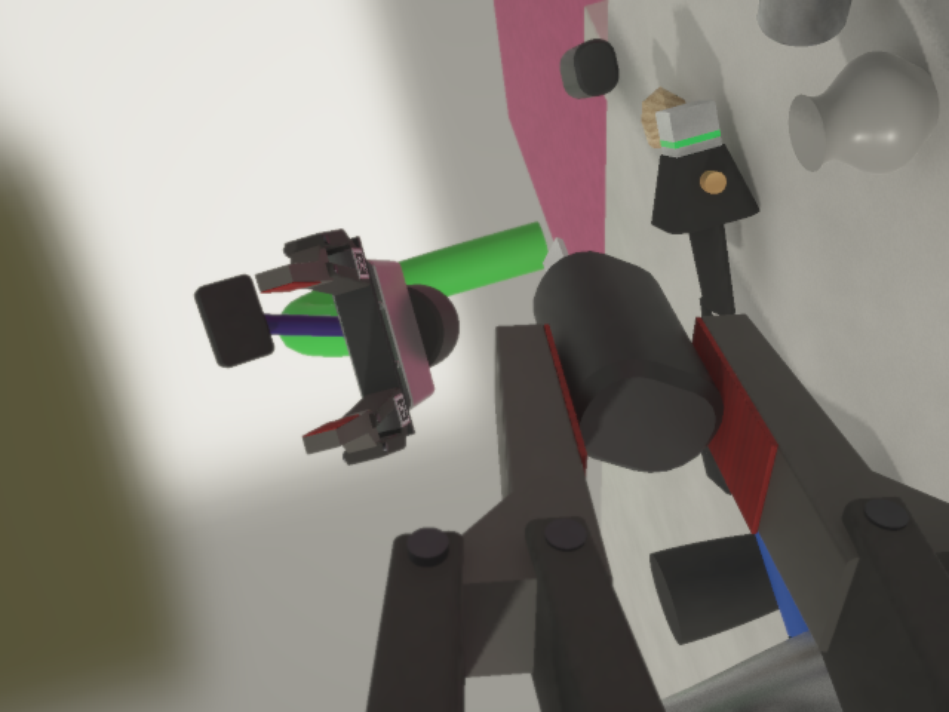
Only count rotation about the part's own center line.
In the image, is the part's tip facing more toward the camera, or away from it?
away
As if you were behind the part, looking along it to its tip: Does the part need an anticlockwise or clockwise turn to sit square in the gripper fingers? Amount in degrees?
anticlockwise, 24°
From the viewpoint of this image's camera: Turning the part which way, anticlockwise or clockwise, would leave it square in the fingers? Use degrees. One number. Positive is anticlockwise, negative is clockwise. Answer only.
24
